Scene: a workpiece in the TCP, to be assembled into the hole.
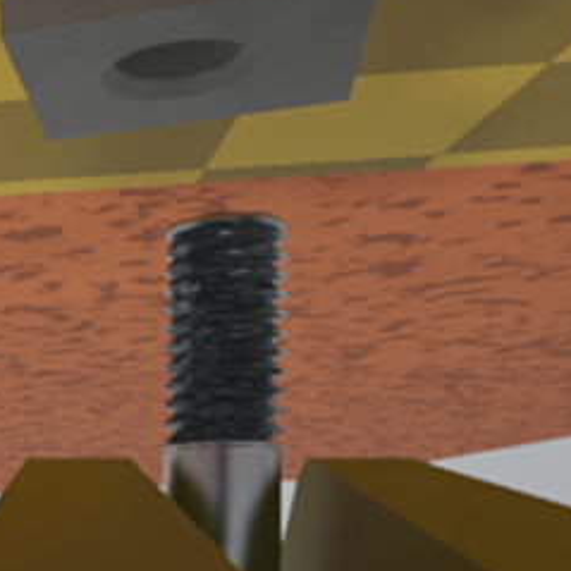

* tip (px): (224, 226)
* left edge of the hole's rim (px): (115, 80)
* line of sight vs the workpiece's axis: 75°
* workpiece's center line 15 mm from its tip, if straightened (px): (229, 450)
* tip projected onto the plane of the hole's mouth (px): (221, 69)
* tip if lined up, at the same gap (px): (181, 228)
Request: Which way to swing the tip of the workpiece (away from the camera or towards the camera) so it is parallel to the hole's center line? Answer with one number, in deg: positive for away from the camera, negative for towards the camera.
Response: -1
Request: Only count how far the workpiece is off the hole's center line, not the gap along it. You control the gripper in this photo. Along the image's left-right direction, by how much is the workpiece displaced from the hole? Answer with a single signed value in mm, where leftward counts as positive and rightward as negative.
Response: -3 mm
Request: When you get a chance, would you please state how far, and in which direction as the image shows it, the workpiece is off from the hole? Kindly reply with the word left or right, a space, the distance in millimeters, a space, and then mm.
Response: right 3 mm
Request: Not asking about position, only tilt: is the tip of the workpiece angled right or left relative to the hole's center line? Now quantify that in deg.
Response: 2° right
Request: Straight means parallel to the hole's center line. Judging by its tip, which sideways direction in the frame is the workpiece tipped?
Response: Right
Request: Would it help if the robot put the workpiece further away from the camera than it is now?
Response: No
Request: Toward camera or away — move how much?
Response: 1 mm toward the camera.
